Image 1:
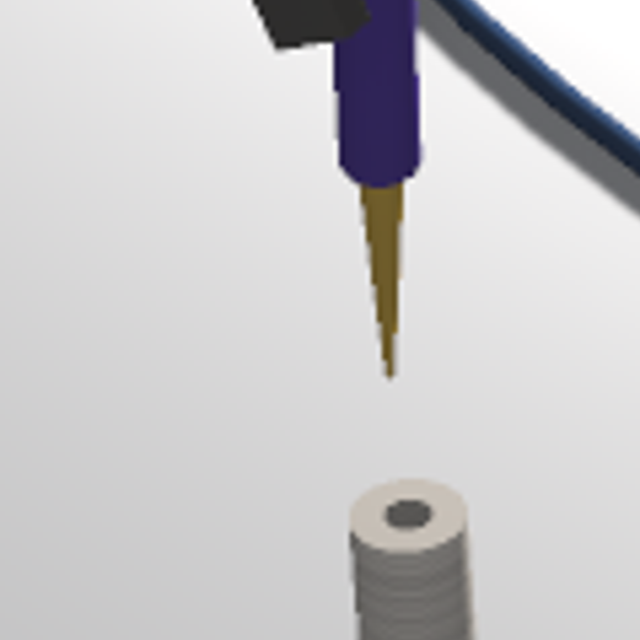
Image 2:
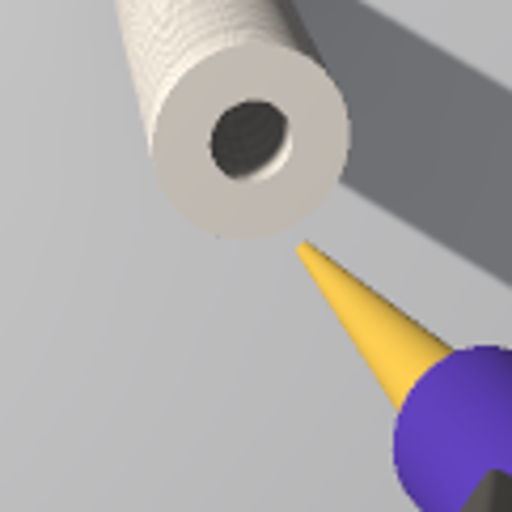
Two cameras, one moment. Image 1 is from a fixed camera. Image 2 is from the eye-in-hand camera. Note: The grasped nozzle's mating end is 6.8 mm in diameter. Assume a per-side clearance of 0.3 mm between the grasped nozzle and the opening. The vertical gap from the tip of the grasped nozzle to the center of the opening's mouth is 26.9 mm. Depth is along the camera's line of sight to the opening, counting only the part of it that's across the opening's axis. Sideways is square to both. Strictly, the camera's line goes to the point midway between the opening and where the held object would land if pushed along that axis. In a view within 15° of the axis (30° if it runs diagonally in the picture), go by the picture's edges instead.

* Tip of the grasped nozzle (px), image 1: (390, 375)
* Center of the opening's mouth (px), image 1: (408, 514)
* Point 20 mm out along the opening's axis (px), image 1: (399, 407)
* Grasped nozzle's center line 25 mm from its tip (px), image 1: (384, 248)
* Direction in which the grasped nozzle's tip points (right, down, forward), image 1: [-0.06, 0.72, 0.69]
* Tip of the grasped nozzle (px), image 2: (304, 250)
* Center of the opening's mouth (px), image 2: (251, 141)
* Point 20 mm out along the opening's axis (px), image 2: (278, 211)
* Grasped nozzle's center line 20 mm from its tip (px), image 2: (378, 328)
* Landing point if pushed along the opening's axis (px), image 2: (266, 151)
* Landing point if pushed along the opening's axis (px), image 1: (401, 520)
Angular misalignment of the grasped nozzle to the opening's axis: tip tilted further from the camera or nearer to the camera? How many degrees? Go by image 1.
Further, 8°
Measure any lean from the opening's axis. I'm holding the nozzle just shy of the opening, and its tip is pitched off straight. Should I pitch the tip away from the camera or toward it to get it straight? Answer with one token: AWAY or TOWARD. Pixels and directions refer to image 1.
TOWARD
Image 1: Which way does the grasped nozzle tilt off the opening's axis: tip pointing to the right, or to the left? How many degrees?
Left, 1°
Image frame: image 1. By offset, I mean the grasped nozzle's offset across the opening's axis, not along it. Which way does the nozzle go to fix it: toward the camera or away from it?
Away from the camera, 1.3 mm.
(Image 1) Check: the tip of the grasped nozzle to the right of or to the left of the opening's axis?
Left
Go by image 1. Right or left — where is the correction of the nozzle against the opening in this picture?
Right
